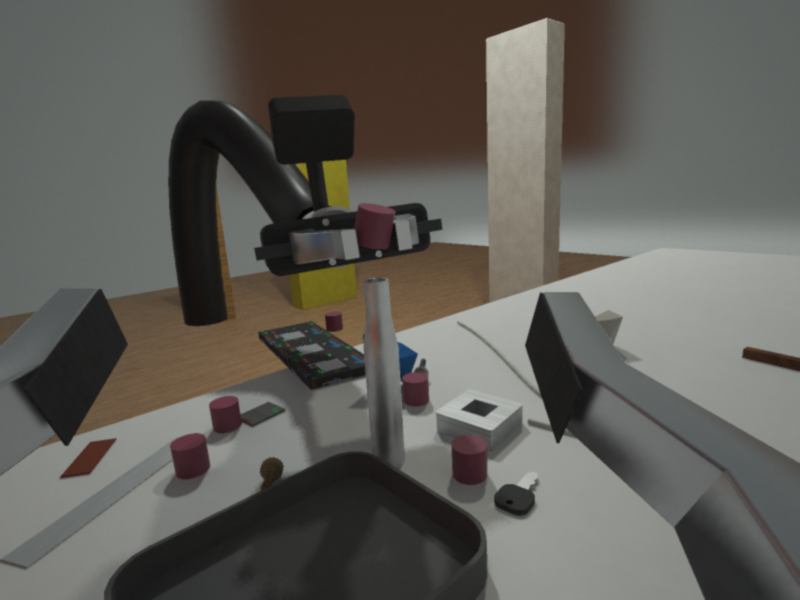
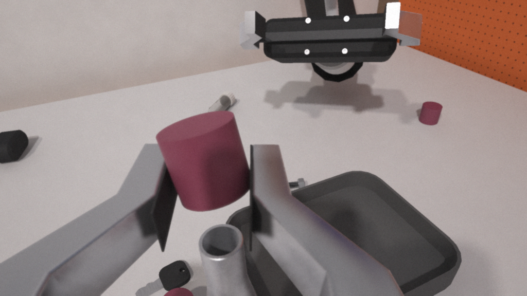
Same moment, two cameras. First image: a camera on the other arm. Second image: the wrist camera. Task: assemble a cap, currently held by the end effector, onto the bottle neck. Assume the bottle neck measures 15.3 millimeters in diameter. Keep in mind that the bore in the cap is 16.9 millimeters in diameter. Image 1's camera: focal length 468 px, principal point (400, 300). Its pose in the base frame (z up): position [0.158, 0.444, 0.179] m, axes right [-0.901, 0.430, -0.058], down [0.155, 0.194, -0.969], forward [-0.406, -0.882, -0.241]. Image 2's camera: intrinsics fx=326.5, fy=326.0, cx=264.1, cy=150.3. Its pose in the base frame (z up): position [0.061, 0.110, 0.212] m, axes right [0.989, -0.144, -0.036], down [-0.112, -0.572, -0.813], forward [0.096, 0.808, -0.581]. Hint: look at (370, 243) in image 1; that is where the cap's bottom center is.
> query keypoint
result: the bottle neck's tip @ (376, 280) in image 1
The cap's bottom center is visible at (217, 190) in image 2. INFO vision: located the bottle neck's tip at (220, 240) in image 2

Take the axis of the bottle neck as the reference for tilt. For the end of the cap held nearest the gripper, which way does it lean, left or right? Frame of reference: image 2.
left
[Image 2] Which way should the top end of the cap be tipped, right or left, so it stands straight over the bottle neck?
It should be tipped right.
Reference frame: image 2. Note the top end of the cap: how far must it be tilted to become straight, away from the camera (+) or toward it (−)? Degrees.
-15°
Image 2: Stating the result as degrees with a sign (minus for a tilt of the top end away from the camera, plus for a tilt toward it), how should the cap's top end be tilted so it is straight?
+15°
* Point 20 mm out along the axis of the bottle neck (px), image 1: (373, 247)
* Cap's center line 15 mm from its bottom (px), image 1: (375, 218)
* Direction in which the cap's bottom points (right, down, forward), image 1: [-0.20, 0.91, 0.38]
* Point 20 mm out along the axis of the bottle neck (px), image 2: (213, 197)
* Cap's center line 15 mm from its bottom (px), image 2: (202, 145)
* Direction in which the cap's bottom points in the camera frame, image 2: [0.23, 0.90, 0.38]
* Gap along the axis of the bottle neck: 23 mm
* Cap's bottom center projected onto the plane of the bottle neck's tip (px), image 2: (225, 240)
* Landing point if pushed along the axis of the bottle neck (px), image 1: (373, 280)
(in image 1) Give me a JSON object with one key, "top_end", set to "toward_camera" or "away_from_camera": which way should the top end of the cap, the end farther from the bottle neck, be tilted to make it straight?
{"top_end": "away_from_camera"}
